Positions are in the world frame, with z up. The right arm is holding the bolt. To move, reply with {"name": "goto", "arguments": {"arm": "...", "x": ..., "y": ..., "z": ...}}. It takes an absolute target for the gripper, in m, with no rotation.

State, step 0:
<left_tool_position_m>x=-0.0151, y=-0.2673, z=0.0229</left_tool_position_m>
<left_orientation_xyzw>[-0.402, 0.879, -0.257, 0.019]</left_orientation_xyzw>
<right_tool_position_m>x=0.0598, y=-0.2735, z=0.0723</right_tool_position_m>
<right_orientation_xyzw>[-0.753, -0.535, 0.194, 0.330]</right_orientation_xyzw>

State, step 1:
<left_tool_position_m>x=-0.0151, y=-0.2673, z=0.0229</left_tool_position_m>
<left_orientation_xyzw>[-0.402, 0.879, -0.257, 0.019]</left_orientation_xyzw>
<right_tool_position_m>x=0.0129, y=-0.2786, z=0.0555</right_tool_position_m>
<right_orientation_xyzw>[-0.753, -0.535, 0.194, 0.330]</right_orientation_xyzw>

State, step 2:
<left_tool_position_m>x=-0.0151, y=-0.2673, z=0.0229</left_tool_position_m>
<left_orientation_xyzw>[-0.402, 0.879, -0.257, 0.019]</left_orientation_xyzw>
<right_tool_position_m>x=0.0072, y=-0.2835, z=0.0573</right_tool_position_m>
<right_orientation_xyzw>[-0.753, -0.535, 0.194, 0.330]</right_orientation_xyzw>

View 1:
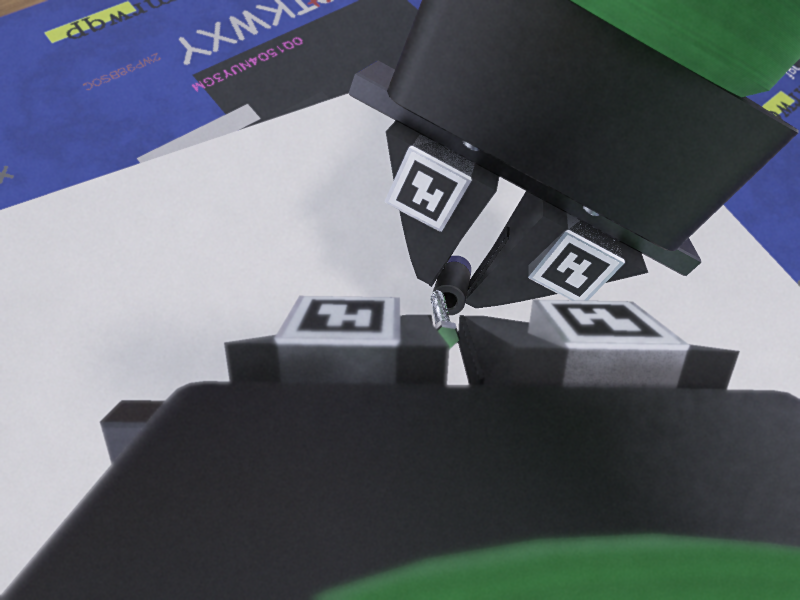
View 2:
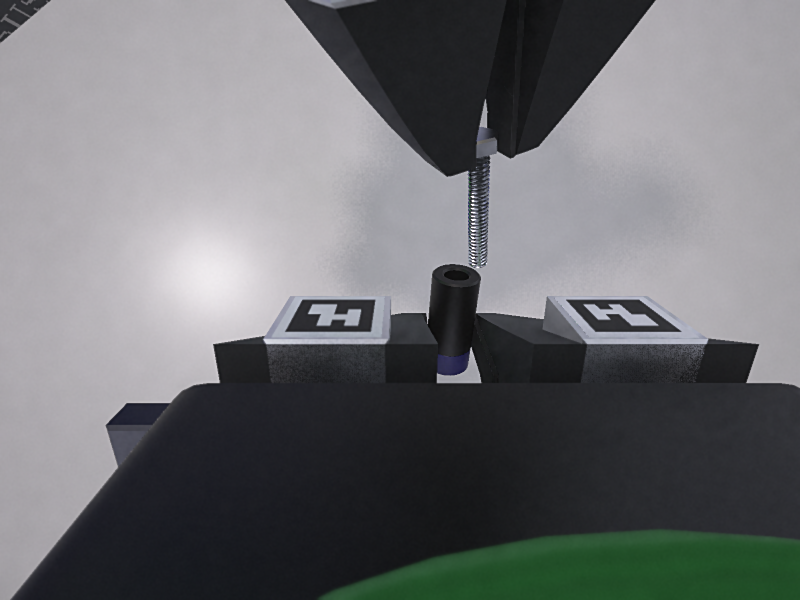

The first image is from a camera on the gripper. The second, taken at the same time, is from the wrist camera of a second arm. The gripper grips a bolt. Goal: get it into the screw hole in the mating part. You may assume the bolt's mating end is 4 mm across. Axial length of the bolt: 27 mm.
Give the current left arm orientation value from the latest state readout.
[-0.402, 0.879, -0.257, 0.019]
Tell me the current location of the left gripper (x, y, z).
x=-0.0151, y=-0.2673, z=0.0229
